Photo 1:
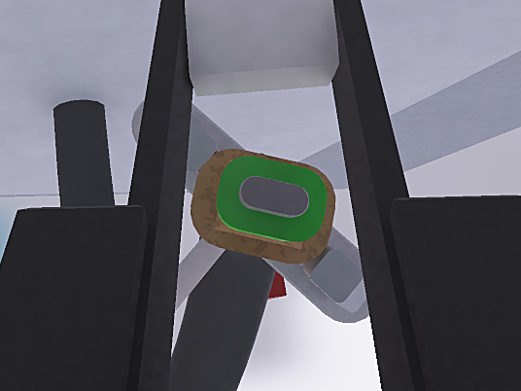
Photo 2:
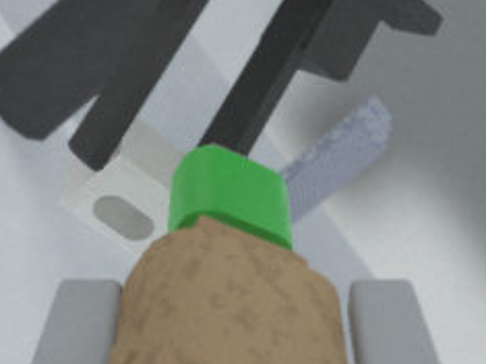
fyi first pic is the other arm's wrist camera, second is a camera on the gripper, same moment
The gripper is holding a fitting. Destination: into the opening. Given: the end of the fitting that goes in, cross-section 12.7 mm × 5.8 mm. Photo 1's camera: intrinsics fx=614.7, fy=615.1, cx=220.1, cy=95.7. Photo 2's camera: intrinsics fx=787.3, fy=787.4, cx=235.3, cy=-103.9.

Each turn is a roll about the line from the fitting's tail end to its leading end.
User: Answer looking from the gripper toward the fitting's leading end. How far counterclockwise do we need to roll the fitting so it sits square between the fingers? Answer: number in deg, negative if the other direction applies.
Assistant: 29

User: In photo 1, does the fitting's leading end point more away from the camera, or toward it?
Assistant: Toward

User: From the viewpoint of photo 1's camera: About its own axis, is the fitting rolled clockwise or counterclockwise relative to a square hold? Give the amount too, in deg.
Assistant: 29° counterclockwise

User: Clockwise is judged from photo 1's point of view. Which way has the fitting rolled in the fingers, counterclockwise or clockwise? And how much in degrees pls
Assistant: 29° counterclockwise

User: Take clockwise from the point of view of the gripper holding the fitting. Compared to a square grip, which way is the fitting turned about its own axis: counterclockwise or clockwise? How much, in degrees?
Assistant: 29° clockwise
